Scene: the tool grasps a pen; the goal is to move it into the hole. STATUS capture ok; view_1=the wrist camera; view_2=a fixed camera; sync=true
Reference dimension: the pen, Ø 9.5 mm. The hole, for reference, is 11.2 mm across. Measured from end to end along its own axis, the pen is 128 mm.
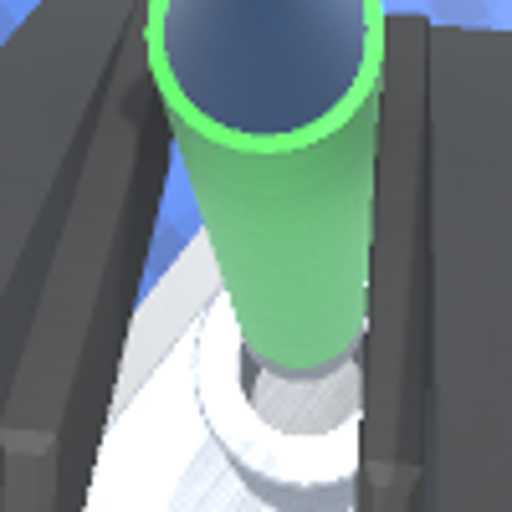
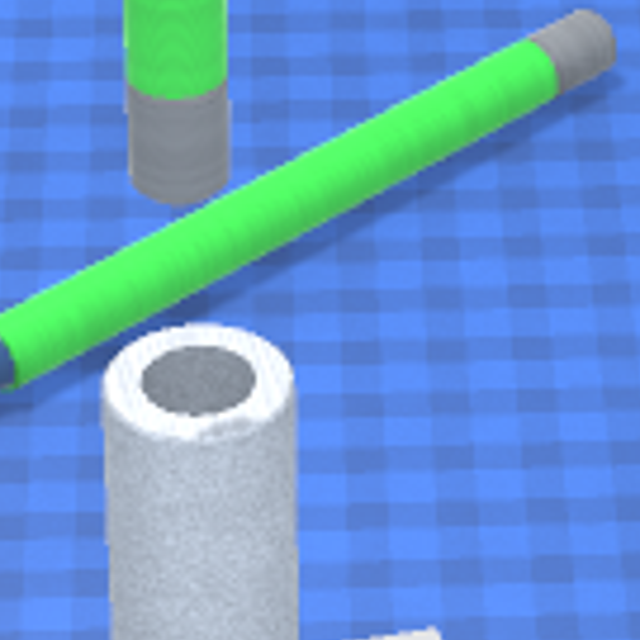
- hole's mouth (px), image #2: [198, 380]
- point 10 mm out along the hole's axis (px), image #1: [303, 353]
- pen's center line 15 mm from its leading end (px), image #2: [176, 50]
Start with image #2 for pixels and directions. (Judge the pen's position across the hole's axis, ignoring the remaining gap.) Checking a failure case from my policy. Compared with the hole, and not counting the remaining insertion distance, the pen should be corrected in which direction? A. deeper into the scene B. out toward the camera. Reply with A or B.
B
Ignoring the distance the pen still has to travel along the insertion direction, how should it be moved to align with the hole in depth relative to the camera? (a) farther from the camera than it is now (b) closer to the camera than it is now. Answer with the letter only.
b
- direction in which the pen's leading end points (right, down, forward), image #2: [-0.03, 0.85, 0.52]
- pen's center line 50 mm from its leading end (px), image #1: [290, 227]
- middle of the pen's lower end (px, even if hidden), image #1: [301, 315]
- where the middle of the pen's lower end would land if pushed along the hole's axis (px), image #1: [305, 344]
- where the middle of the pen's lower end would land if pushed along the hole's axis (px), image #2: [185, 374]
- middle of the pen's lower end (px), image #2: [180, 182]
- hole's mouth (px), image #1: [305, 364]
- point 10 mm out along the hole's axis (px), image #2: [196, 297]
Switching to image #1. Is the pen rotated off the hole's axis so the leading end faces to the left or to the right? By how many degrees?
0 degrees
